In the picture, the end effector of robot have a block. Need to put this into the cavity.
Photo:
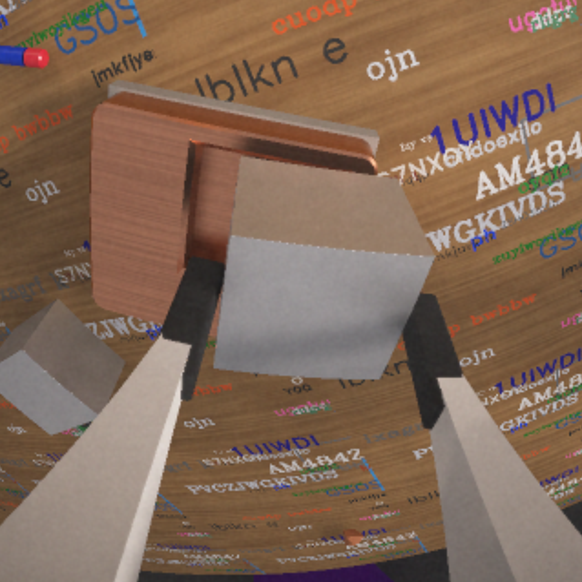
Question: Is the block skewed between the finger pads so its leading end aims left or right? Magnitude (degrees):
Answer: Left, 6 degrees
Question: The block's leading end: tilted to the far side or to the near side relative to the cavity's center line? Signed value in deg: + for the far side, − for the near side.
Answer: -4
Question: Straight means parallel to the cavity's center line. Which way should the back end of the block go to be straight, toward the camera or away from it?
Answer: Toward the camera, by 4°.
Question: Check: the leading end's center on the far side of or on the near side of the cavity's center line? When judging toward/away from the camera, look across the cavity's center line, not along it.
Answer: Near side
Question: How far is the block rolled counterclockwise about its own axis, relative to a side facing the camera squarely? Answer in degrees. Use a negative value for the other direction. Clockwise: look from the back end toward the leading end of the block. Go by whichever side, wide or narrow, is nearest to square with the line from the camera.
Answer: -16
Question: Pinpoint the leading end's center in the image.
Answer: [305, 233]
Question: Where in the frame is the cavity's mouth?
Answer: [258, 228]
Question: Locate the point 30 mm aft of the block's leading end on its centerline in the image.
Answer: [313, 299]
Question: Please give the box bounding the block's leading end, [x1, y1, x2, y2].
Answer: [222, 155, 397, 293]
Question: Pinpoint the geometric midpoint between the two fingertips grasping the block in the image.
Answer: [313, 290]
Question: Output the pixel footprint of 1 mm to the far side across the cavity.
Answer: 2.6
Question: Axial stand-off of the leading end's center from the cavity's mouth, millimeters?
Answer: 6.2 mm
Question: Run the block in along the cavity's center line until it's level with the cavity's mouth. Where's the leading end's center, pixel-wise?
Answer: [306, 223]
